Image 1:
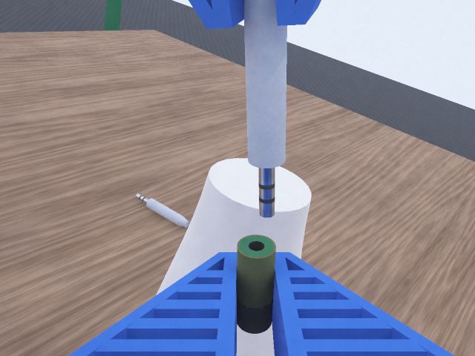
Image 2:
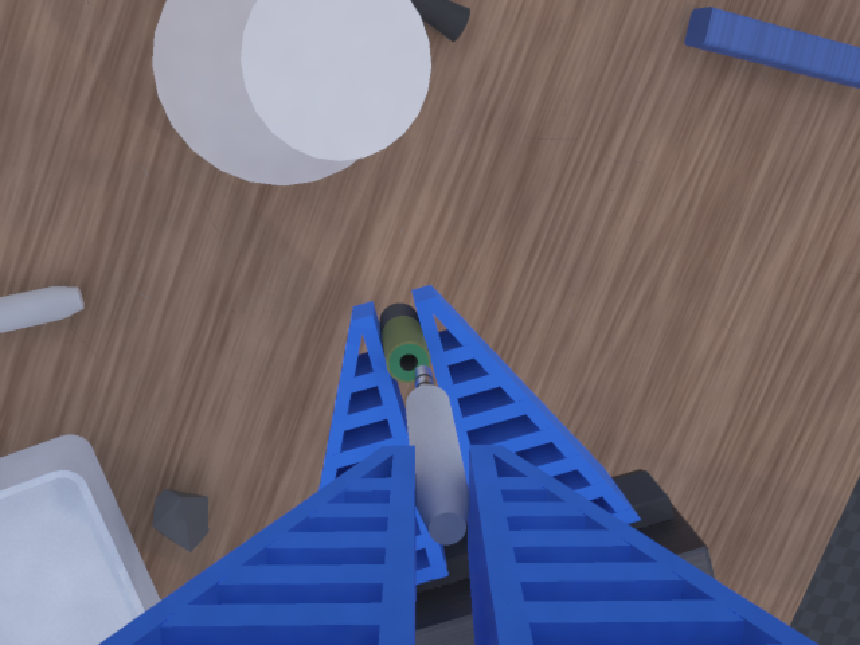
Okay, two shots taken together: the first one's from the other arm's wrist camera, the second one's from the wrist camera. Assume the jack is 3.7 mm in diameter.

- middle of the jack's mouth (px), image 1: (256, 246)
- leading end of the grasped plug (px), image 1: (267, 215)
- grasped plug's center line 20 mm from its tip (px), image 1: (266, 133)
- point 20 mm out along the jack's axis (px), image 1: (258, 170)
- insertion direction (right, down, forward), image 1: [-0.01, 0.88, 0.48]
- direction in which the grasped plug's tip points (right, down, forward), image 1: [0.03, 0.88, 0.48]
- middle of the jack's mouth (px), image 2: (408, 362)
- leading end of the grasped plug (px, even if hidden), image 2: (422, 372)
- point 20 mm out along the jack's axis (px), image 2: (418, 405)
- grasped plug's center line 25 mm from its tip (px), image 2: (432, 434)
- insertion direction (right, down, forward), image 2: [-0.12, -0.35, 0.93]
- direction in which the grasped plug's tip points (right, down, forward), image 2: [-0.08, -0.35, 0.93]
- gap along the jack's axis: 8 mm
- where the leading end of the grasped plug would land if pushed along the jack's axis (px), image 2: (418, 356)
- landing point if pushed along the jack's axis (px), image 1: (265, 244)

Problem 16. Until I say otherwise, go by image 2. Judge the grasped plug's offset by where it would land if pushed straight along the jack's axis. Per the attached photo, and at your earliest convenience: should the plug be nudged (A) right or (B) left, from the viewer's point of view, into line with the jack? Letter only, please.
B

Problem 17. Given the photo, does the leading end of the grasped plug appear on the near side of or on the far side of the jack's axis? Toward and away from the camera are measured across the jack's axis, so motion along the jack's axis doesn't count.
near side

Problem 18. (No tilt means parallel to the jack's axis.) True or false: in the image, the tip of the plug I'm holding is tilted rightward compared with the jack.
True

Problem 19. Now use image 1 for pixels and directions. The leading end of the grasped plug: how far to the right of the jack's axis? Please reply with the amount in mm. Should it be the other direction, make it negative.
2

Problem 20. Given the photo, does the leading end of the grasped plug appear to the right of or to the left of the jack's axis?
right
